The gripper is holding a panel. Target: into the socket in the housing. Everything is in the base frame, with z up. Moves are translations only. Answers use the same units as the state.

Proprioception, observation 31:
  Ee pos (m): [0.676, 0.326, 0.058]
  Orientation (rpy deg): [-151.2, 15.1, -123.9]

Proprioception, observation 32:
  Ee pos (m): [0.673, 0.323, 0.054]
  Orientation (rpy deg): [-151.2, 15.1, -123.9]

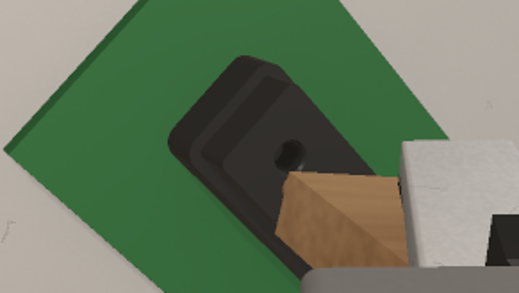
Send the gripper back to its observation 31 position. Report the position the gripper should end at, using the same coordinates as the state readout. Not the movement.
[0.676, 0.326, 0.058]

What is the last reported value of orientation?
[-151.2, 15.1, -123.9]

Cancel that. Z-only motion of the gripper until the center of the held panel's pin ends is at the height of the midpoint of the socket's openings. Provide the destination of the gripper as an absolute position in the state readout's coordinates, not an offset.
[0.673, 0.323, 0.044]
